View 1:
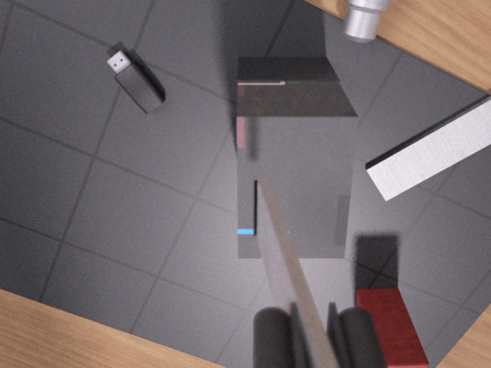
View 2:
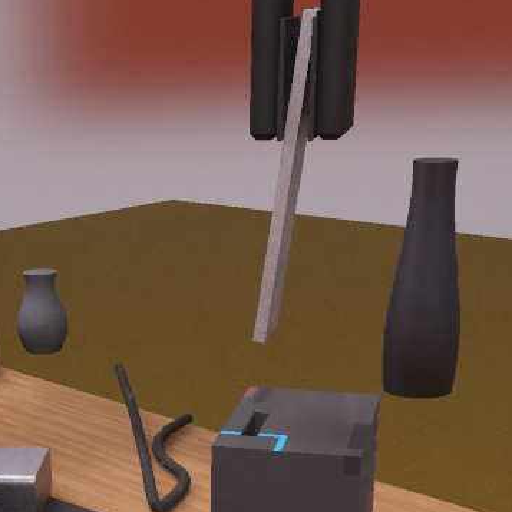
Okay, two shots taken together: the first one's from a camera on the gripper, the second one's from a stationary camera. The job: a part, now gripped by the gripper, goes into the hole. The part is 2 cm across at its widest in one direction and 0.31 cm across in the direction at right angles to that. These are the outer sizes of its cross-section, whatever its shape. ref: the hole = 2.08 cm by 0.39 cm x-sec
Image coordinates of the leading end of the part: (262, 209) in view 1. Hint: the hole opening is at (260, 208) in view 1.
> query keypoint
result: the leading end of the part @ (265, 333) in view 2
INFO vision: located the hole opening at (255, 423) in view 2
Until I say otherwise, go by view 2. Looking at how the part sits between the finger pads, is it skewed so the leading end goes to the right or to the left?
left
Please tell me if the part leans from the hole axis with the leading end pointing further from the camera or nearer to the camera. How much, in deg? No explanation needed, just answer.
1 deg further
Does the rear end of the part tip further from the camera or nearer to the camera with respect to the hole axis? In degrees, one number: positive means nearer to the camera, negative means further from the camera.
1
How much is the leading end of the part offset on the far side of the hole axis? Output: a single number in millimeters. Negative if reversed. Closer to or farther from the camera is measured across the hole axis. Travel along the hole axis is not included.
12
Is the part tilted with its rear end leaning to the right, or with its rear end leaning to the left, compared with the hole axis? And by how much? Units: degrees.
7 deg right
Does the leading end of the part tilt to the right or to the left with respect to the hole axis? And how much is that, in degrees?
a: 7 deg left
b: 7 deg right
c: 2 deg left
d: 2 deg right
a
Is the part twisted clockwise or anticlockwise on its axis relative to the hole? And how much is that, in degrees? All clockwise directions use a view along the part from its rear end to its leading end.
0 deg
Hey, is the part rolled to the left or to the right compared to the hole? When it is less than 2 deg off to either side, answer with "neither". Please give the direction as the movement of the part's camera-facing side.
neither
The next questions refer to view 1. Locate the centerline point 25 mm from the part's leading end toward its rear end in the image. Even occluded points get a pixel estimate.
(277, 259)
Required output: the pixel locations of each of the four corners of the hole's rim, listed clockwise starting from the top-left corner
(254, 180), (266, 180), (265, 234), (254, 234)
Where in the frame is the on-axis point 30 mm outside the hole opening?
(263, 260)
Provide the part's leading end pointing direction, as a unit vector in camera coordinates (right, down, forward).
[-0.12, -0.45, 0.89]
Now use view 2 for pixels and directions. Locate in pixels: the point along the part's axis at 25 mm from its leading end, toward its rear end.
(279, 242)
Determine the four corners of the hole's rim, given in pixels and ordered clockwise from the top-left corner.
(255, 410), (269, 411), (255, 436), (240, 435)
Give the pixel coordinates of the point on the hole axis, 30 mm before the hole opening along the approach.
(258, 314)
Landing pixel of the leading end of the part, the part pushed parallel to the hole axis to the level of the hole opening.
(263, 409)
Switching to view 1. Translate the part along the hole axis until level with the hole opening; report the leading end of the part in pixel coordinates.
(260, 176)
